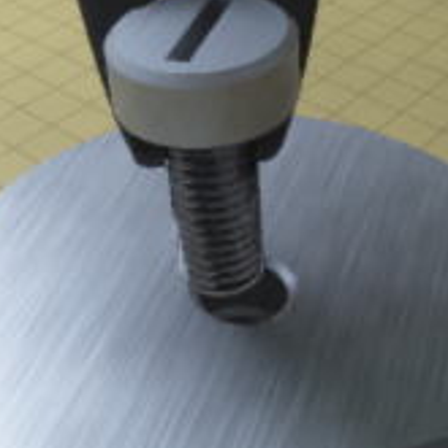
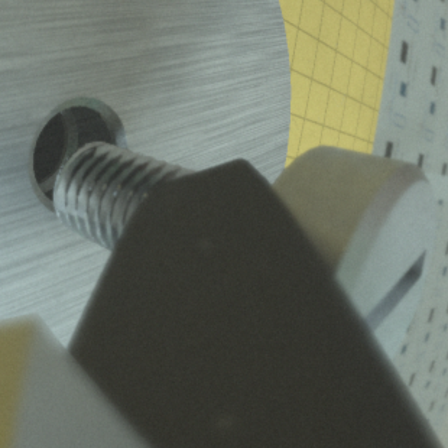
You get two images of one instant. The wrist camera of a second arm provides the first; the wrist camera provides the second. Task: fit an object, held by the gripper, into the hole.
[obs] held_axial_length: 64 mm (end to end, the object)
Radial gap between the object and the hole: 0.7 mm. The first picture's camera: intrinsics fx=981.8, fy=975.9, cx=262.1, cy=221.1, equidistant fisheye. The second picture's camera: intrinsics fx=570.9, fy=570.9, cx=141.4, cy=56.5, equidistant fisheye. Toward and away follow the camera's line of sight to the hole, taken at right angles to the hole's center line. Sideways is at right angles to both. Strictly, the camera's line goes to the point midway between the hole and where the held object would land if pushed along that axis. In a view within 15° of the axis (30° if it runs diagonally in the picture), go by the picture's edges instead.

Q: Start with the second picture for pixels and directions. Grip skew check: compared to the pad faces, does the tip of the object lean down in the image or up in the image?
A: up
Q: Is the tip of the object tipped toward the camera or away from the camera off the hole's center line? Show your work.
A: Tip at [90, 186]
50 mm back along its center line: [305, 270]
If it were straight, that would be at [301, 254]
The difference has a component of 9.0 px away from the camera
At about 3.19 px/mm, that's 9.0 / 3.19 = 2.8 mm
Its tail end leans asin(2.8 / 50) = 3° that way, so its tip points toward the camera
Final answer: toward
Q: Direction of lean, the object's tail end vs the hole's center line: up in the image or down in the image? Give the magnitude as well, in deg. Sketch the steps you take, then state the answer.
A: Tip at [90, 186]
50 mm back along its center line: [305, 270]
If it were straight, that would be at [301, 254]
The difference has a component of 15.5 px down in the image
At about 6.78 px/mm, that's 15.5 / 6.78 = 2.3 mm
Its tail end leans asin(2.3 / 50) = 3° that way, so its tip points up in the image
Final answer: down, 3°
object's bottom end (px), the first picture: [222, 269]
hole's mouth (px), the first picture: [243, 287]
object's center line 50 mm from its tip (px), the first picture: [205, 89]
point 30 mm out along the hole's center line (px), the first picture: [245, 187]
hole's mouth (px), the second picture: [80, 157]
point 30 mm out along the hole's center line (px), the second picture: [186, 188]
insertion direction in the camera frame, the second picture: [-0.67, -0.04, 0.74]
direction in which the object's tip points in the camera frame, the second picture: [-0.69, -0.10, 0.72]
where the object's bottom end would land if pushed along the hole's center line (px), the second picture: [80, 183]
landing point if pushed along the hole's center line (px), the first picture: [222, 280]
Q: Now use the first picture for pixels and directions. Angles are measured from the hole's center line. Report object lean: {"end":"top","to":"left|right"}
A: {"end":"top","to":"left"}
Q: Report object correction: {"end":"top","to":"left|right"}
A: {"end":"top","to":"right"}
